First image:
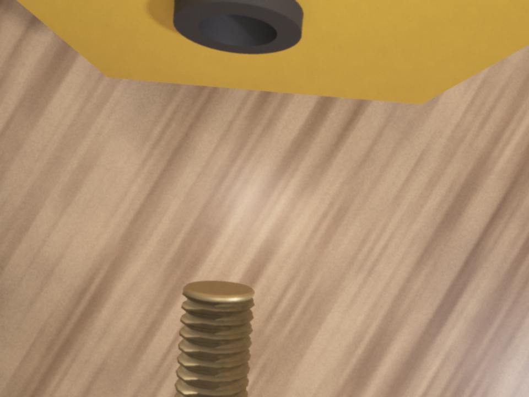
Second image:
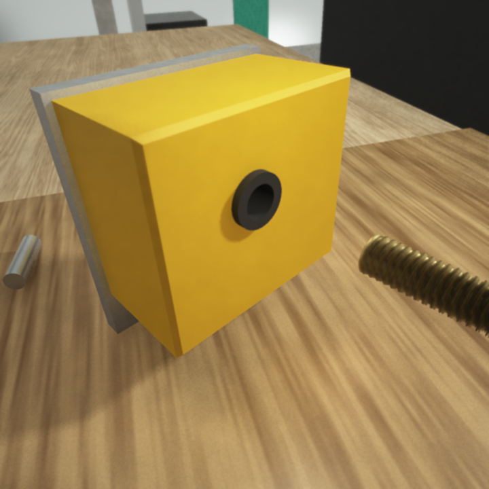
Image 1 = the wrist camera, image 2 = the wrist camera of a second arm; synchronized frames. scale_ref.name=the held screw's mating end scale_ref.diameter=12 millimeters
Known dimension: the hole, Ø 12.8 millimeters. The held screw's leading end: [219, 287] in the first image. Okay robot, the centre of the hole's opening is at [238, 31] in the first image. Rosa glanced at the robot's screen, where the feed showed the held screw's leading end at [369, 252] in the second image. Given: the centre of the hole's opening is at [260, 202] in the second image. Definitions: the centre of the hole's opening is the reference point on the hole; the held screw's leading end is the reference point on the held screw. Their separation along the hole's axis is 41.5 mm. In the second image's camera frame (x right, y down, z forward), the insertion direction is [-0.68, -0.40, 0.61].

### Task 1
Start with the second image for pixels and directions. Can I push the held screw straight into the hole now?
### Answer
Yes. It's lined up and straight, so push it straight in.
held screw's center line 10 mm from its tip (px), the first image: [214, 349]
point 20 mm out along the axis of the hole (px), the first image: [228, 154]
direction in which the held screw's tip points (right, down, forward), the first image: [0.08, -1.00, 0.00]
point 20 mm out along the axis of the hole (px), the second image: [307, 224]
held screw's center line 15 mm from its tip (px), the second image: [422, 277]
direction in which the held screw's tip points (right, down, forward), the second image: [-0.69, -0.40, 0.61]
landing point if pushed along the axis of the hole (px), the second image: [261, 201]
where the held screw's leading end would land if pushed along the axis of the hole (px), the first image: [239, 31]
